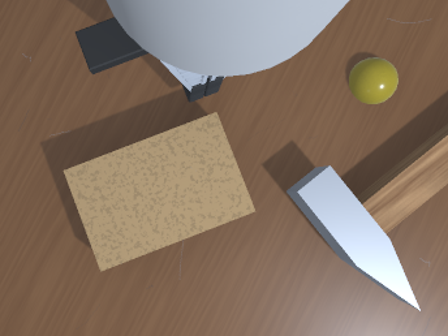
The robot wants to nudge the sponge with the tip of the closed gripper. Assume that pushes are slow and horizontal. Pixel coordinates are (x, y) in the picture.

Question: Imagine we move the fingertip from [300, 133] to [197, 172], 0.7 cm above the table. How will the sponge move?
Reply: It slides along with almost no turn.
